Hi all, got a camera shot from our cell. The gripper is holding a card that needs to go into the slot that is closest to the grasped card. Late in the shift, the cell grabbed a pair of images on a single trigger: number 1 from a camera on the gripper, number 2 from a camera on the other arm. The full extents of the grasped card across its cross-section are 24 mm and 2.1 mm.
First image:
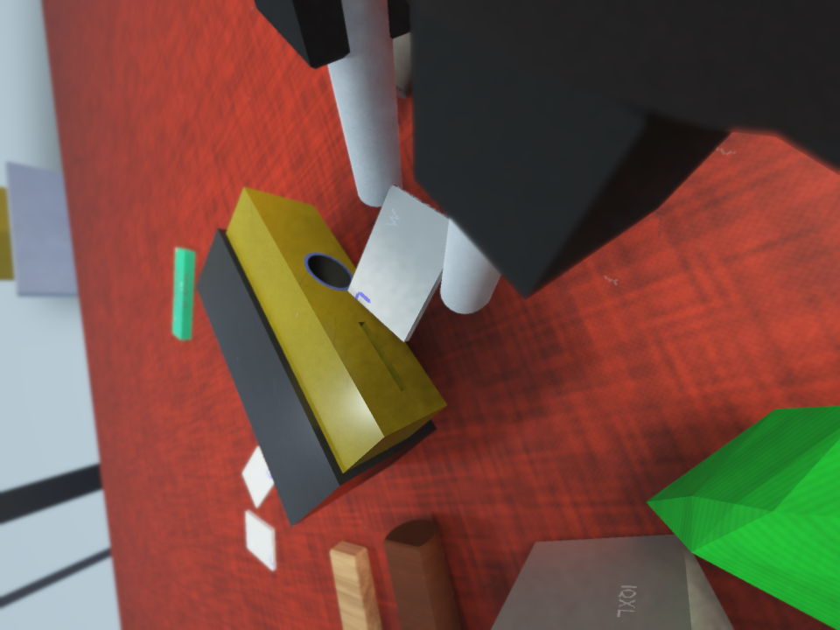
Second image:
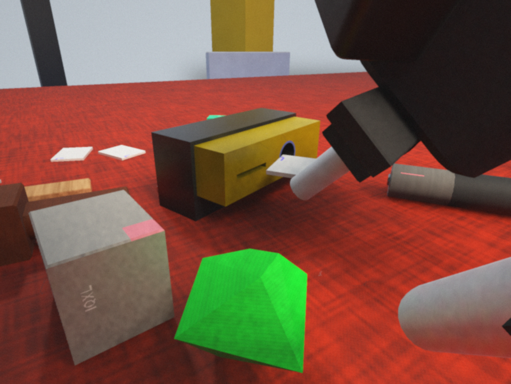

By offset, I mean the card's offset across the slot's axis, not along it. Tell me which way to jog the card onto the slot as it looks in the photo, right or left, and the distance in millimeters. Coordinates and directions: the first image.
Right, 8 millimeters
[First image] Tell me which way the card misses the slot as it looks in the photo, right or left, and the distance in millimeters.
Left, 8 millimeters
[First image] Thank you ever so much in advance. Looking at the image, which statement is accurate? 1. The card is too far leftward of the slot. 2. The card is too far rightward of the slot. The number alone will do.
1
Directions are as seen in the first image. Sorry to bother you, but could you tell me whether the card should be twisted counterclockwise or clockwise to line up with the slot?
Clockwise
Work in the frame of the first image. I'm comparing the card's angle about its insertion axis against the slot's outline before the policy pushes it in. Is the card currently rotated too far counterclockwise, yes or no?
Yes.
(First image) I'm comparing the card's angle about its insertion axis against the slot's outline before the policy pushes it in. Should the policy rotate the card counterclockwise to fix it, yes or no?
No.
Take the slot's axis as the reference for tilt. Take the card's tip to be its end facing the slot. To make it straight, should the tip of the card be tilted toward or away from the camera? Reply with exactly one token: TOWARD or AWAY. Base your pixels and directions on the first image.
AWAY
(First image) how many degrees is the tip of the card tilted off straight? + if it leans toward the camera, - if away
+5.6°
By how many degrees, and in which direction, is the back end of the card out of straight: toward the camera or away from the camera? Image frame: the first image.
5.6°, away from the camera
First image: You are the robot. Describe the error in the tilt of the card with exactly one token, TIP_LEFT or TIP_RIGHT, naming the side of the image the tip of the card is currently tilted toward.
TIP_RIGHT
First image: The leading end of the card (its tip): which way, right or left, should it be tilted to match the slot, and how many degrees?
Left, 12.4°
